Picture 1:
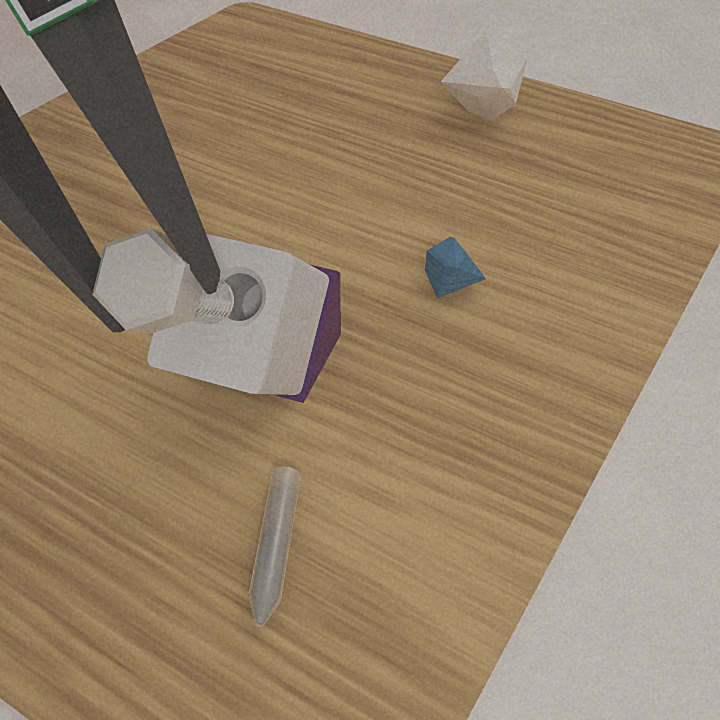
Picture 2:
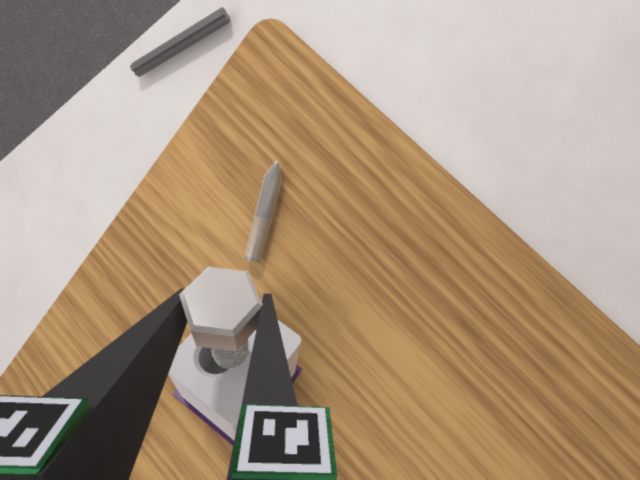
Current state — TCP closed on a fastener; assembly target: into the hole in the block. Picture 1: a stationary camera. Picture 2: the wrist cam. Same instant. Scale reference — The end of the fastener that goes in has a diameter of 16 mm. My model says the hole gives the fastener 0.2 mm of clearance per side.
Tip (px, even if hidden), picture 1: (212, 301)
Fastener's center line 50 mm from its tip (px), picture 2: (221, 302)
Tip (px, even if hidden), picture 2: (231, 351)
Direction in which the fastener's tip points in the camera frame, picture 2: [-0.11, 0.55, 0.83]
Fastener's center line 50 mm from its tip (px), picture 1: (142, 280)
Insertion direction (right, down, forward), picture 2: [-0.11, 0.55, 0.83]
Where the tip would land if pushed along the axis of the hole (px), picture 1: (219, 303)
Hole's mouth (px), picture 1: (237, 296)

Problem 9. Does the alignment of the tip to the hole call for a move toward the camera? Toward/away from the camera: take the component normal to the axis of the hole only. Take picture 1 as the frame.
Yes

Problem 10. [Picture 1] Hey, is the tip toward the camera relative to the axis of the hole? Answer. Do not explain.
No
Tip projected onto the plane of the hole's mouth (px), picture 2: (231, 356)

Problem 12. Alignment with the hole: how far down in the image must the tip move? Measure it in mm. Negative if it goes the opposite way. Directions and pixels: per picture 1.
-4.1

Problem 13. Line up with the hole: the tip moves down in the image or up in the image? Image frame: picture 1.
Up
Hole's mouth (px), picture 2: (216, 354)
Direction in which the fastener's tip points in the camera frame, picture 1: [0.22, 0.05, 0.97]
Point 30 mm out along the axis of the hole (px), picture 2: (209, 329)
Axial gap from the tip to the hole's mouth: 5.7 mm
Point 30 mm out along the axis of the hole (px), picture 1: (201, 284)
